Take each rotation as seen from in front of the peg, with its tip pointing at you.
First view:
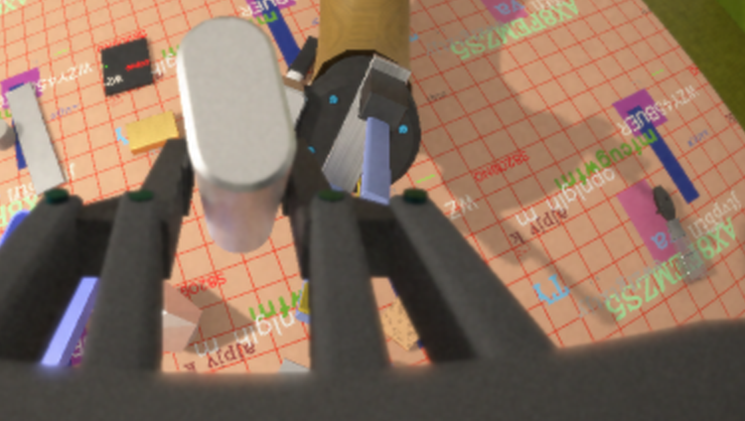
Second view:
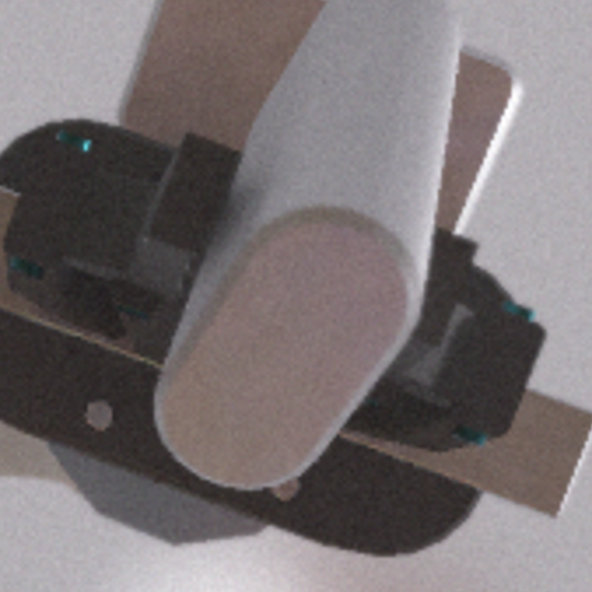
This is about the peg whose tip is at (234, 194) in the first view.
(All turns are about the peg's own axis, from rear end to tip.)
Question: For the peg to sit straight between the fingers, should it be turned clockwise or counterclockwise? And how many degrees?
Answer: Counterclockwise, 10°

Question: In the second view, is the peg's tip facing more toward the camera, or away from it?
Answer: Toward
